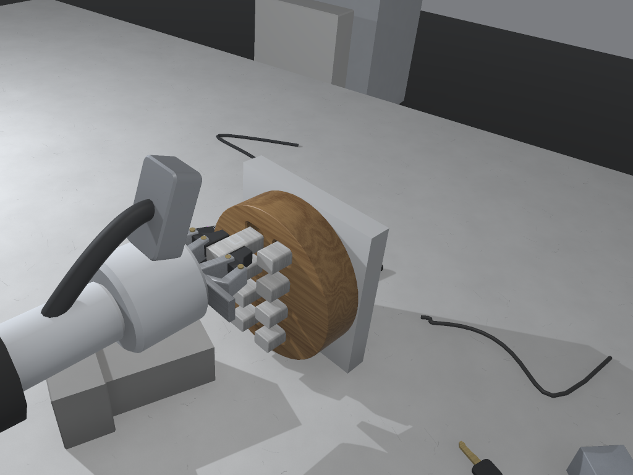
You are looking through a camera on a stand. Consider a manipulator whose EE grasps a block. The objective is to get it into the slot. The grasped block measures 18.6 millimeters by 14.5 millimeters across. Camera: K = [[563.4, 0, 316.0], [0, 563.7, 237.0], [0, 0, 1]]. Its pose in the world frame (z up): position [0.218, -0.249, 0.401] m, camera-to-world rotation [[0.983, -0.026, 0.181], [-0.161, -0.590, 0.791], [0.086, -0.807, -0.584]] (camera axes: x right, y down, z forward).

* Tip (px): (256, 237)
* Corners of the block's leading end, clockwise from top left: (249, 226), (263, 235), (263, 249), (249, 239)
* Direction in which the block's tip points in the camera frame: [0.70, -0.38, 0.61]

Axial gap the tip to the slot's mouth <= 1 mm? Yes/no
Yes
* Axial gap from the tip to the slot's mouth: 0.3 mm
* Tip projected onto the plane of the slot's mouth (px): (256, 237)

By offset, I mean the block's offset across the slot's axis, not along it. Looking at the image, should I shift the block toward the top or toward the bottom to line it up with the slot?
Shift it toward the top of the image.

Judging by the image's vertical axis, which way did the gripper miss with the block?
Down

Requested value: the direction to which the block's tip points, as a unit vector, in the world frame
[0.81, 0.59, 0.01]

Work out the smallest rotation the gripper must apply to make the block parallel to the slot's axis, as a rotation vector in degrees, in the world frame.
[0, 1, 1]

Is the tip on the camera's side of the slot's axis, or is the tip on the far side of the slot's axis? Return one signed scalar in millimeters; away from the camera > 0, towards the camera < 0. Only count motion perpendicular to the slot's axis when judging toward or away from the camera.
-2.0
